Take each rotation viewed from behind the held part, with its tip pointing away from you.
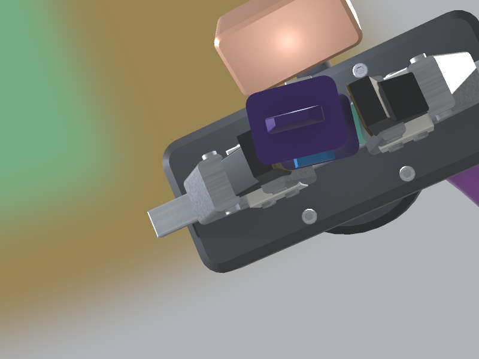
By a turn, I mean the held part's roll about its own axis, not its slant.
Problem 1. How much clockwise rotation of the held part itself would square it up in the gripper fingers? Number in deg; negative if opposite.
10.8
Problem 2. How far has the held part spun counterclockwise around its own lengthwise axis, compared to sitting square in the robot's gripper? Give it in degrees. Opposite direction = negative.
10.8
